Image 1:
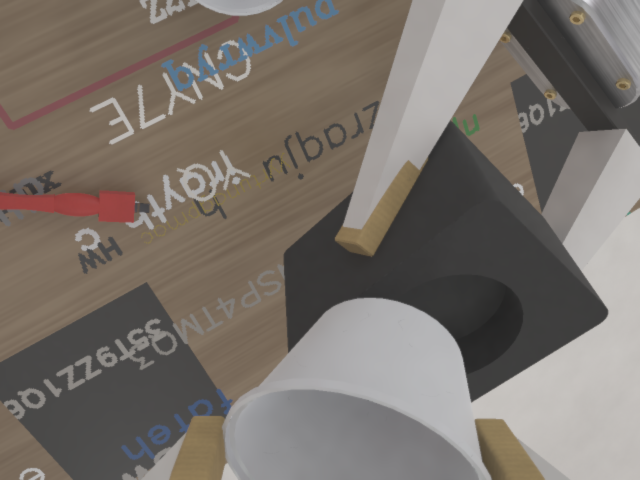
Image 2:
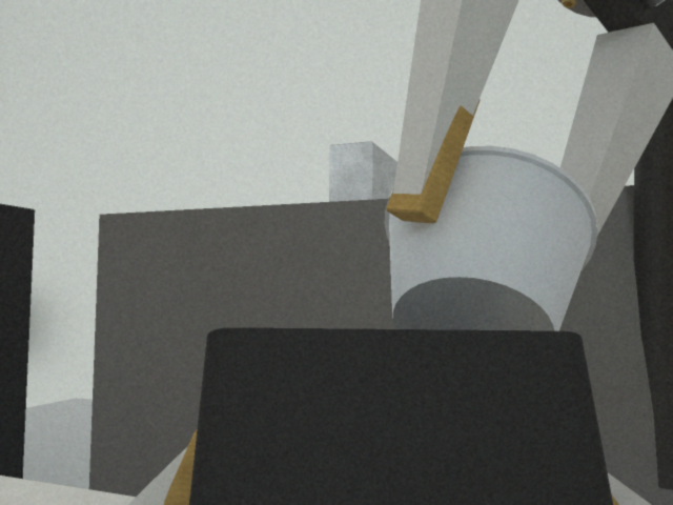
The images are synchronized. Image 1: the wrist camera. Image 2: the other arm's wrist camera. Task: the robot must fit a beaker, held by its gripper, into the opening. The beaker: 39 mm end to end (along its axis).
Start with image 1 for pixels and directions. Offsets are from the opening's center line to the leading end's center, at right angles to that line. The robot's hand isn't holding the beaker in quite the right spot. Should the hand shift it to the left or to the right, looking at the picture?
It should shift it to the right.

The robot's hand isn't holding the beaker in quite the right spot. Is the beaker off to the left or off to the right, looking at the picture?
It's off to the left.

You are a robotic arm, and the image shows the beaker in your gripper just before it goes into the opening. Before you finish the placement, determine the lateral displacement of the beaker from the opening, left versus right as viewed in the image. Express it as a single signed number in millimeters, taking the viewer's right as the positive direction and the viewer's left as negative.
-20 mm

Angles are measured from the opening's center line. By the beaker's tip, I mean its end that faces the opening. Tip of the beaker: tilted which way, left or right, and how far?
21° to the right

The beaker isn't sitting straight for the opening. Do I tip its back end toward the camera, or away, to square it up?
Away

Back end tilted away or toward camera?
toward

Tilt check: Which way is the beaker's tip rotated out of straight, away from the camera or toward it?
The tip is rotated 7° away from the camera.

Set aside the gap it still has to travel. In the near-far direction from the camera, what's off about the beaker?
It's too near the camera.
